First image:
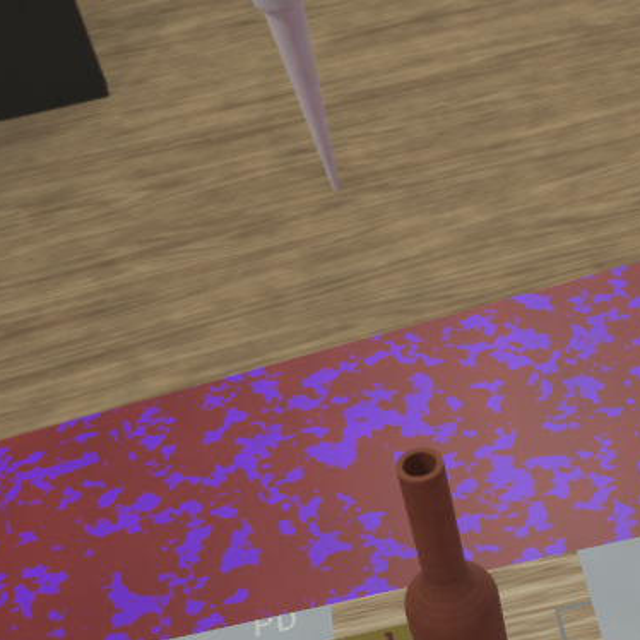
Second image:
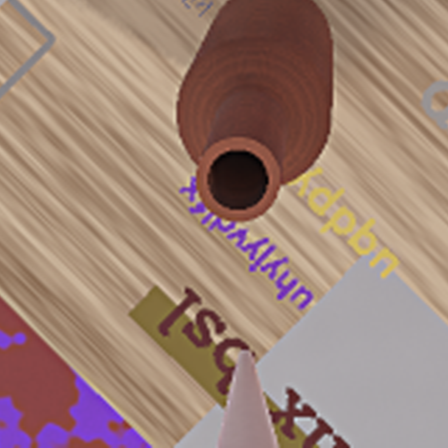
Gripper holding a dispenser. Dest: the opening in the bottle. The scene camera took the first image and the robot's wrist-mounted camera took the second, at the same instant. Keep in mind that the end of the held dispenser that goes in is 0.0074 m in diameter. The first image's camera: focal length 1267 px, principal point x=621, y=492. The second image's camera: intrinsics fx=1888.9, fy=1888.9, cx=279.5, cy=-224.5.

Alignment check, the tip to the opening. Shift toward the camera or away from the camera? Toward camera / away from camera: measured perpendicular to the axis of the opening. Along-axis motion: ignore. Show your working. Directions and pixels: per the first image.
The first image: tip at x=336, y=187, opening at x=419, y=464
The second image: tip at x=245, y=356, opening at x=237, y=179
Let g be the gap along the axis, d the offset away from the first image's camera, and s the offset to the right in the first image
s ≈ -3.6 mm
In the first image it looks 59.2 mm out along the axis: 0.72 g + 0.7 d + 0.01 s = 59.2
In the second image it looks 16.6 mm out along the axis: 0.21 g + 0.86 d - 0.47 s = 16.6
Solving: g = 85.8 mm, d = -3.6 mm
Final answer: Away
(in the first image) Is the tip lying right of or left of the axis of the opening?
Left
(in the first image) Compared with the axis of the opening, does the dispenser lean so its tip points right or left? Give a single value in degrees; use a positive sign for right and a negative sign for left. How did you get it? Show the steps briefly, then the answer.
Tip at x=336, y=187
30 mm back along its center line: x=297, y=55
If it were straight, that would be at x=302, y=51
The difference has a component of 6.0 px left
At about 5.39 px/mm, that's 6.0 / 5.39 = 1.1 mm
Its tail end leans asin(1.1 / 30) = 2° that way, so its tip points right
Final answer: 2
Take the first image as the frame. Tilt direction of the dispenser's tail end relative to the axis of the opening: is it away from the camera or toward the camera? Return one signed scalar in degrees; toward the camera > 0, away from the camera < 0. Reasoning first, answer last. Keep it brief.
Tip at x=336, y=187
30 mm back along its center line: x=297, y=55
If it were straight, that would be at x=302, y=51
The difference has a component of 2.9 px toward the camera
At about 2.51 px/mm, that's 2.9 / 2.51 = 1.2 mm
Its tail end leans asin(1.2 / 30) = 2° that way, so its tip points away from the camera
Final answer: 2
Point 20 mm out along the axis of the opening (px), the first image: x=406, y=407
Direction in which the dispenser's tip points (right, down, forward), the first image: [0.07, 0.65, 0.76]
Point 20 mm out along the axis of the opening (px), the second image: x=230, y=210
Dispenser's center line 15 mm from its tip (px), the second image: x=246, y=405
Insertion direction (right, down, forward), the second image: [0.03, 0.01, 1.00]
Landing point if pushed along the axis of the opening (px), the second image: x=272, y=178
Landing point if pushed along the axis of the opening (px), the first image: x=408, y=477
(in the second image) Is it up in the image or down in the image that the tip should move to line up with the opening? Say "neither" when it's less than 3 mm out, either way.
neither
